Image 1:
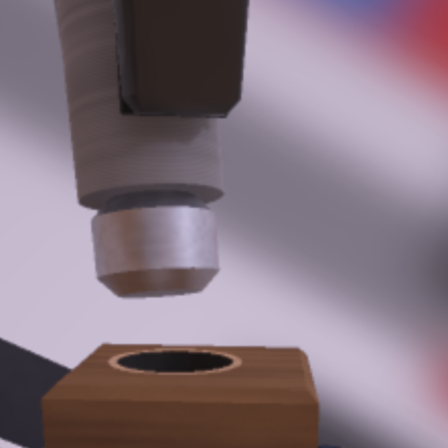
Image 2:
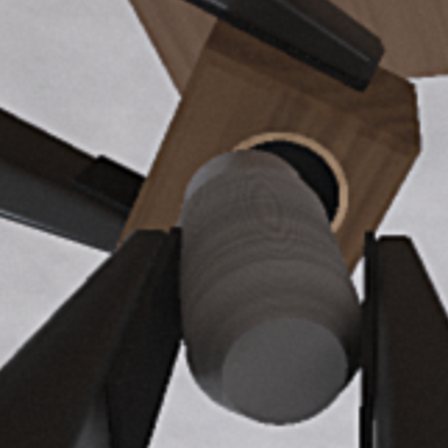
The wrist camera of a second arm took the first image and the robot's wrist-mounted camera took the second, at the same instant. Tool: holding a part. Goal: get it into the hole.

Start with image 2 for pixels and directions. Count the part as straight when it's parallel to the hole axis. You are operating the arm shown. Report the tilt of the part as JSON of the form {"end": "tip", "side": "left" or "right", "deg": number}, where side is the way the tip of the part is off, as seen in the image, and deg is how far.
{"end": "tip", "side": "left", "deg": 10.8}
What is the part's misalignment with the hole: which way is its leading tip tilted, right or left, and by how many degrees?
Left, 10.8 degrees
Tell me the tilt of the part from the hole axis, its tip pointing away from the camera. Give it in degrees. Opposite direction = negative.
3.3
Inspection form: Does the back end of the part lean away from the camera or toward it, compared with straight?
The back end leans 3.3° toward the camera.
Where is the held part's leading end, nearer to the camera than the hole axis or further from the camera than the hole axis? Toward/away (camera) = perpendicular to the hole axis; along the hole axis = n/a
nearer
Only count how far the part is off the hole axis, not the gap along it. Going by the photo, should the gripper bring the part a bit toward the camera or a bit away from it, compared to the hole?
A bit away from the camera, 2.7 mm.
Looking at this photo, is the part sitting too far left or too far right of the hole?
It's sitting too far left.
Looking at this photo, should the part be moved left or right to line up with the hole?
It should be moved right.
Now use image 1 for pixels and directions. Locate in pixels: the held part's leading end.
(160, 293)
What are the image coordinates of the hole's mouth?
(175, 361)
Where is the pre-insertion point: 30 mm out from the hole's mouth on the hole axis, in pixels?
(172, 166)
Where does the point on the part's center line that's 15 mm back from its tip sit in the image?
(151, 192)
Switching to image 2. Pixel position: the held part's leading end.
(244, 200)
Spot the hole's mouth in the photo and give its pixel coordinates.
(281, 195)
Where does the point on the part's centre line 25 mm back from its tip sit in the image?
(261, 272)
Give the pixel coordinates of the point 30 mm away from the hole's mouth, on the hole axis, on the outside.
(264, 279)
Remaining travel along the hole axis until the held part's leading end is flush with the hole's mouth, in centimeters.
1.15 cm
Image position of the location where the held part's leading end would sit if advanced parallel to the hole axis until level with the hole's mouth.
(251, 172)
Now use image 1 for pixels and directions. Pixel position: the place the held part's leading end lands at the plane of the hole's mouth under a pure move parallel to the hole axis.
(161, 368)
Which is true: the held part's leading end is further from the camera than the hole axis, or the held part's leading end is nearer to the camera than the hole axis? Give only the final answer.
nearer
